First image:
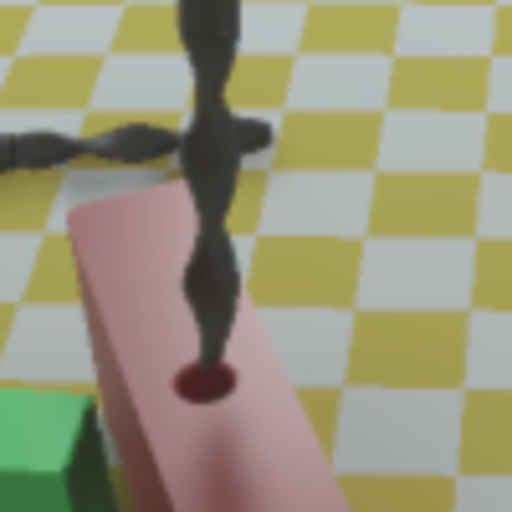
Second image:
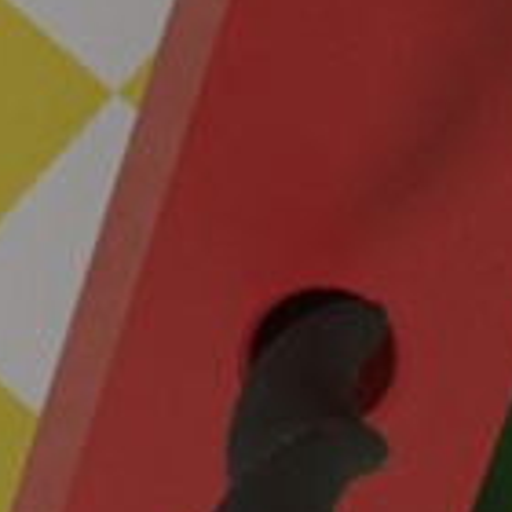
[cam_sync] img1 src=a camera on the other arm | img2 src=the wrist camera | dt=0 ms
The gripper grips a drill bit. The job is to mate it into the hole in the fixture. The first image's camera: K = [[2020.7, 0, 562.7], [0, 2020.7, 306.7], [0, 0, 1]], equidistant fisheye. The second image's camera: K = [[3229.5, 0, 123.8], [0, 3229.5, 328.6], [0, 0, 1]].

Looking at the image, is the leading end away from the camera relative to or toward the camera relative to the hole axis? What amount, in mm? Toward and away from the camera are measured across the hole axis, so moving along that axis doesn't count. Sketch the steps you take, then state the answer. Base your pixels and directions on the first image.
The first image: leading end at (211, 352), hole at (205, 381)
The second image: leading end at (326, 352), hole at (323, 361)
Let g be the gap along the axis, d the offset away from the first image's camera, and s the offset to the right in the first image
s ≈ 1.6 mm
In the first image it looks 4.0 mm out along the axis: 0.75 g + 0.66 d = 4.0
In the second image it looks 0.3 mm across the axis (right is positive): -0.6 d - 0.8 s = 0.3
Solving: g = 7.7 mm, d = -2.6 mm
=> toward, 2.6 mm

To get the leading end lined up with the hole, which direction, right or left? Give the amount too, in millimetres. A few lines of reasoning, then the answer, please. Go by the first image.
Leading end at (211, 352), hole at (205, 381)
Gap along the axis ≈ 7.7 mm
Pushed straight in, it lands at (217, 391)
Its miss has a component of 10.7 px right
Scale that way ≈ 6.68 px/mm
Offset = 10.7 / 6.68 = 1.6 mm
=> left, 1.6 mm

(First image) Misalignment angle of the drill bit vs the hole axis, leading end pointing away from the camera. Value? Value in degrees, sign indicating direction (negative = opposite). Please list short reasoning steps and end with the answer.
Leading end at (211, 352)
50 mm back along its center line: (208, 53)
If it were straight, that would be at (173, 66)
The difference has a component of 9.6 px away from the camera
At about 4.09 px/mm, that's 9.6 / 4.09 = 2.3 mm
Its tail end leans asin(2.3 / 50) = 3° that way, so its leading end points toward the camera
=> -3

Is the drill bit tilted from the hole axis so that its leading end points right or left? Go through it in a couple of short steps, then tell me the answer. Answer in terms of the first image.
Leading end at (211, 352)
50 mm back along its center line: (208, 53)
If it were straight, that would be at (173, 66)
The difference has a component of 37.2 px right
At about 7.58 px/mm, that's 37.2 / 7.58 = 4.9 mm
Its tail end leans asin(4.9 / 50) = 6° that way, so its leading end points left
=> left
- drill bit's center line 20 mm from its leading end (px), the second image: (302, 473)
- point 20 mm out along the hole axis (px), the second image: (342, 480)
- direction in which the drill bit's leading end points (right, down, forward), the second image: [0.12, -0.29, 0.95]
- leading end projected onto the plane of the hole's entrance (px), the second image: (320, 311)
